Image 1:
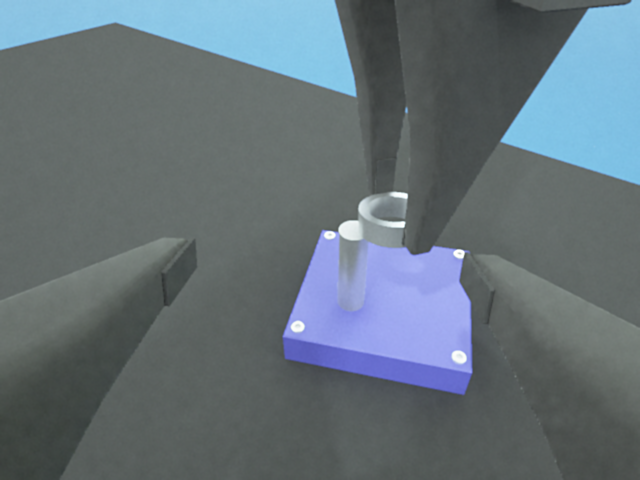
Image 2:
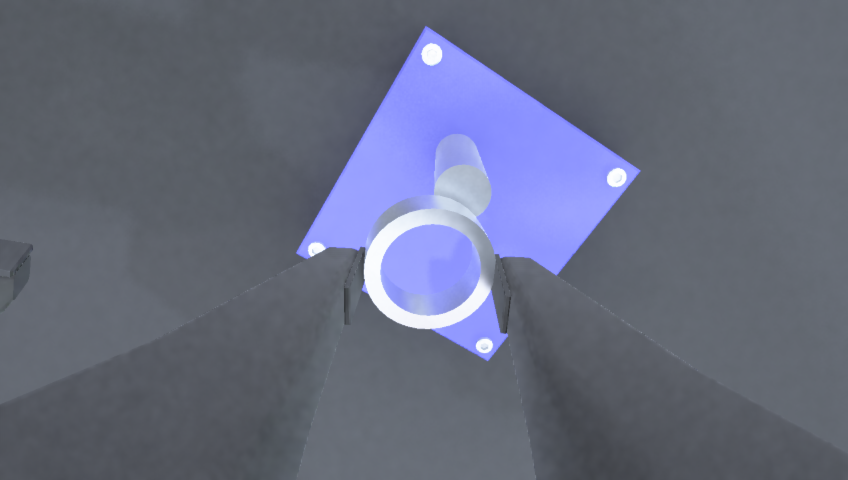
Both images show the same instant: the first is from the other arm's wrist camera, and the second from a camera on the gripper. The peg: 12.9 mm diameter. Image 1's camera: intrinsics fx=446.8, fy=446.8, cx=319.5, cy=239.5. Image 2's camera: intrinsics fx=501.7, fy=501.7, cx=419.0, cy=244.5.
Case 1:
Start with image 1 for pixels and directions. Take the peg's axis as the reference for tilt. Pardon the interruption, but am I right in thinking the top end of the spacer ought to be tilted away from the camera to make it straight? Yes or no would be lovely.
No

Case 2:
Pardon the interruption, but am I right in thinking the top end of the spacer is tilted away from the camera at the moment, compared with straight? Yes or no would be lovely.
Yes

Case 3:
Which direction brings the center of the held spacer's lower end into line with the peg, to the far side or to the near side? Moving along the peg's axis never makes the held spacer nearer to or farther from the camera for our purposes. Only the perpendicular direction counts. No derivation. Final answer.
far side

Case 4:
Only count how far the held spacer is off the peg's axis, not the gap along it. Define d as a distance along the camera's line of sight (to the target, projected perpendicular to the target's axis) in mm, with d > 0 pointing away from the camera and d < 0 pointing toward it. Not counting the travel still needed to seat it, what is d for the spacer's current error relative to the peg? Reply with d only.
-1.2

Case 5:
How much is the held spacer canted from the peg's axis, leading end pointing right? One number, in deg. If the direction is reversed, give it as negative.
2

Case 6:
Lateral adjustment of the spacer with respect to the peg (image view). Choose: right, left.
Left

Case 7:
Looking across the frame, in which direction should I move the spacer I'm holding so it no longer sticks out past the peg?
To the left.
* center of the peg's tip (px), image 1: [354, 230]
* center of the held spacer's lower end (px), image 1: [392, 229]
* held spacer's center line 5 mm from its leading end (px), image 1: [393, 219]
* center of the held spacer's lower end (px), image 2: [426, 253]
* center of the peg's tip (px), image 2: [462, 193]
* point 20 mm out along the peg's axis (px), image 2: [467, 221]
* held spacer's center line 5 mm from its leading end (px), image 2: [428, 262]
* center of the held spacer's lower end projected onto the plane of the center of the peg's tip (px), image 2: [426, 248]
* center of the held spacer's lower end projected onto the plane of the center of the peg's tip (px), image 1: [391, 235]
